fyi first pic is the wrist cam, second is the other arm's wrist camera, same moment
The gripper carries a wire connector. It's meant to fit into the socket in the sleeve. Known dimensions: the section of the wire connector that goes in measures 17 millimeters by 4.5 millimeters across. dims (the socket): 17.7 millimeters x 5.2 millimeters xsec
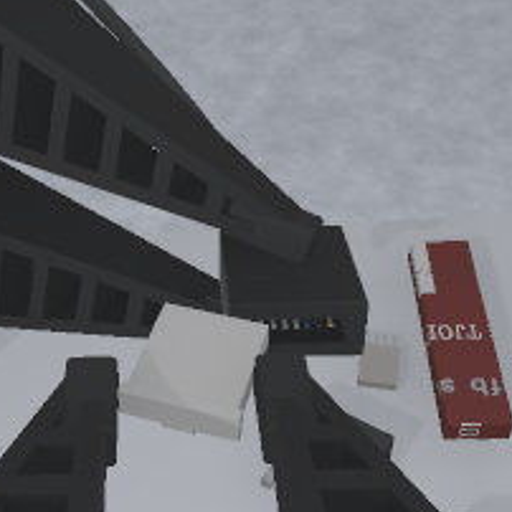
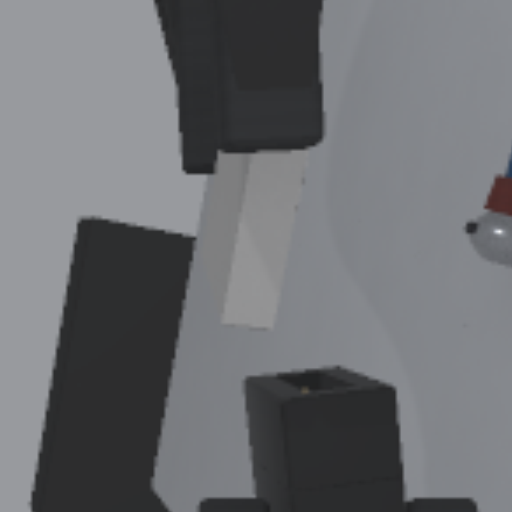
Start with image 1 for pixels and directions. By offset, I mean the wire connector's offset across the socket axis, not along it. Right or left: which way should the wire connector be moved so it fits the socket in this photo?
right

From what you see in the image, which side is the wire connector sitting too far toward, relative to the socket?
The left

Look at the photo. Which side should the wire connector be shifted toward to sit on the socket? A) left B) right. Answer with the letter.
B

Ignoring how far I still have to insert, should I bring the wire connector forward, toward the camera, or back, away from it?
I should bring it back.

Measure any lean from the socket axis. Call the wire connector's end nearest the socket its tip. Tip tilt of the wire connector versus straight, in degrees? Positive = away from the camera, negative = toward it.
-9°

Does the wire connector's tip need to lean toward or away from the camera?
It needs to lean away from the camera.

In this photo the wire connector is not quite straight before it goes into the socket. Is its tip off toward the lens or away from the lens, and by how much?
Toward the lens, 9°

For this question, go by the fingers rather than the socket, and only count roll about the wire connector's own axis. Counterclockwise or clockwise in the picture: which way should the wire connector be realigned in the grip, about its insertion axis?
clockwise

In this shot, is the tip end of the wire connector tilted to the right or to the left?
It's tilted to the right.

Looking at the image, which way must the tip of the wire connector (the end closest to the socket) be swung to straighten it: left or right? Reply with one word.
left

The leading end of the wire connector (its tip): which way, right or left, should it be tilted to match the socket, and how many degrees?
Left, 22°
